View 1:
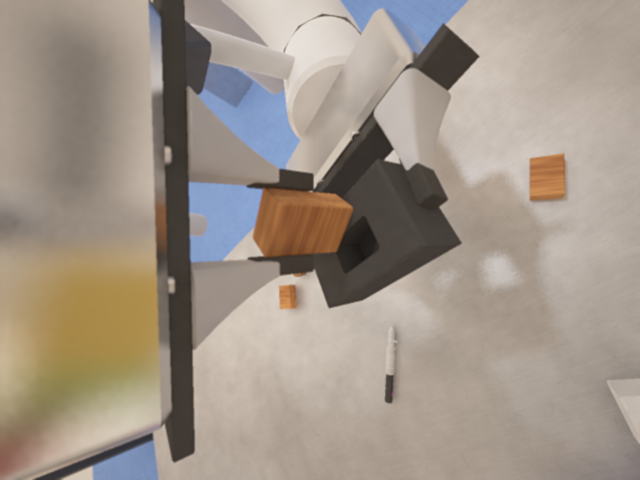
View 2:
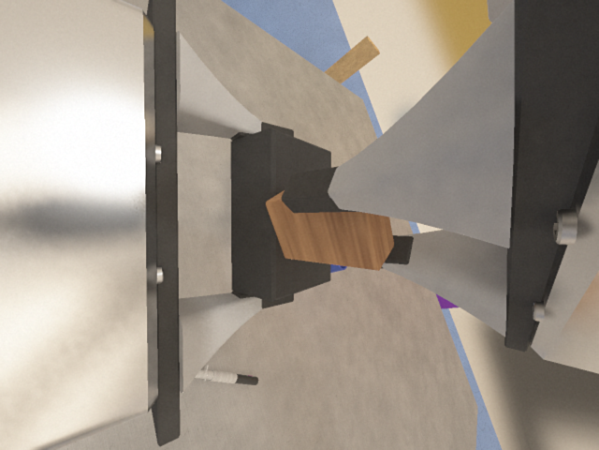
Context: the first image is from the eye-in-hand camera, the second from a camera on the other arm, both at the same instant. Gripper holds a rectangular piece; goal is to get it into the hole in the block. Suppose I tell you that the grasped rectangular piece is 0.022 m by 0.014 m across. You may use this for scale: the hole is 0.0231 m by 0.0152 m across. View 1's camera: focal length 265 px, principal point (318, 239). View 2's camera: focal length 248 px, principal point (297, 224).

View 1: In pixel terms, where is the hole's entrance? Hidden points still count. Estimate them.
(354, 246)
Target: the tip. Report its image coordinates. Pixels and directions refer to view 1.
(335, 223)
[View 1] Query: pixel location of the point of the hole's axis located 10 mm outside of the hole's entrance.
(335, 247)
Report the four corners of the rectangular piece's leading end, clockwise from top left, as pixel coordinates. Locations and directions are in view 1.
(334, 193), (353, 208), (335, 252), (319, 236)
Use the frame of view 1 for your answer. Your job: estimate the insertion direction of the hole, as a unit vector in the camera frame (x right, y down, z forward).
[0.81, -0.03, 0.59]
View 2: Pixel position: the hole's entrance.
(311, 210)
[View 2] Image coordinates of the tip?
(288, 222)
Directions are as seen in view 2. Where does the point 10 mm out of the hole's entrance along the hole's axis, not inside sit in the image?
(333, 210)
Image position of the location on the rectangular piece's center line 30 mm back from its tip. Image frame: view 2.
(368, 223)
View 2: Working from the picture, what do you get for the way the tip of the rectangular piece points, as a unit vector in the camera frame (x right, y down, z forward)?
[-0.77, -0.01, 0.64]
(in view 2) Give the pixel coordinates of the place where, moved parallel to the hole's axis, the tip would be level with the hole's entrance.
(287, 222)
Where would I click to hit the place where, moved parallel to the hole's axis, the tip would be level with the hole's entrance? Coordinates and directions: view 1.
(335, 223)
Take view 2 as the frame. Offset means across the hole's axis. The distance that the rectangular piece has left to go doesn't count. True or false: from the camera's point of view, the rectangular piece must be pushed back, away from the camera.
True
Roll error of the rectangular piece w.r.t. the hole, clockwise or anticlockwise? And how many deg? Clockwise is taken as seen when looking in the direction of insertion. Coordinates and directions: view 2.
Anticlockwise, 27°
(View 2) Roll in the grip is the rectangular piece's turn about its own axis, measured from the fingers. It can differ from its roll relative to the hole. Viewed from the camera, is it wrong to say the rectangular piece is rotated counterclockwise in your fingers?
Yes
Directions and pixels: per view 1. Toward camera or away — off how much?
11.3 mm away from the camera.
